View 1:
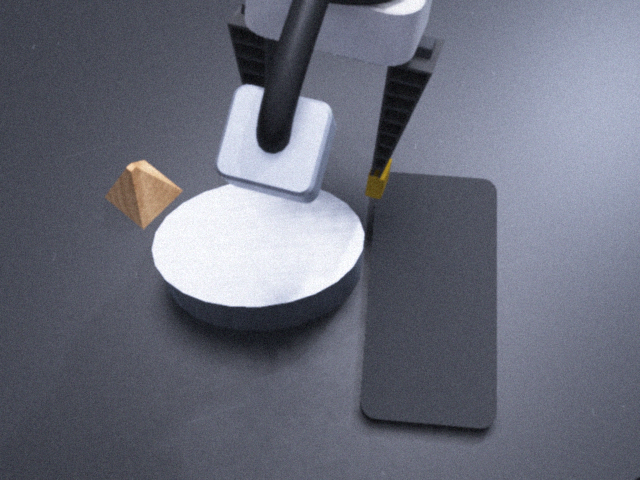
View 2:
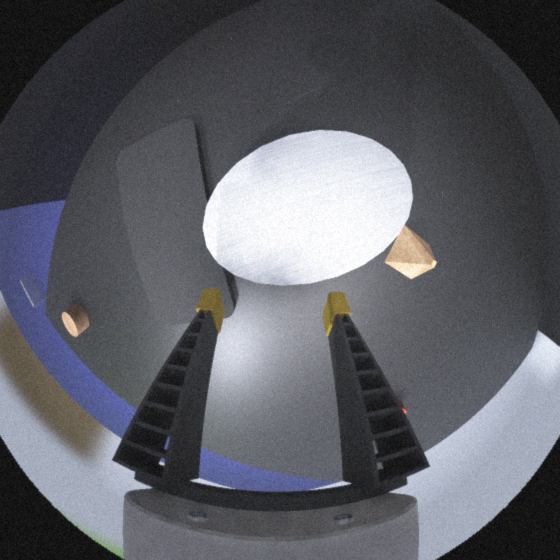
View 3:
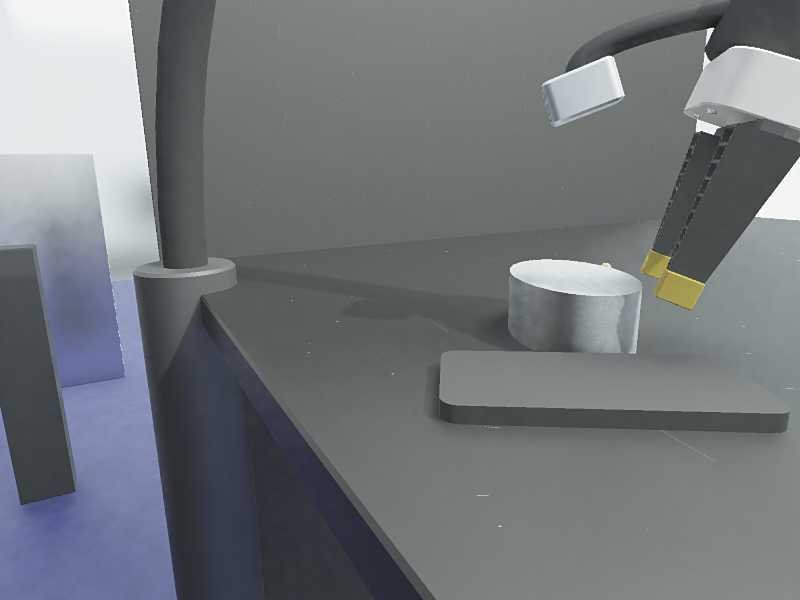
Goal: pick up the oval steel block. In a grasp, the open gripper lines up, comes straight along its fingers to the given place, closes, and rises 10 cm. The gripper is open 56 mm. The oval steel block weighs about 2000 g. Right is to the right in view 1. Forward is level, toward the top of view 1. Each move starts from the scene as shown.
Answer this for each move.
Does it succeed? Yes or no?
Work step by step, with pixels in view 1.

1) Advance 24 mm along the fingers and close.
Open fingertips: (271, 190) and (363, 215)
Their height above the table: 16 mm
Way in: a finger hits the oval steel block at (264, 195).
Answer: No

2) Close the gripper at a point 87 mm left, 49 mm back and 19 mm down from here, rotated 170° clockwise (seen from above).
Open fingertips: (117, 261) and (215, 273)
Their height above the table: 19 mm
Way in: a finger hits the oval steel block at (218, 290).
Answer: No
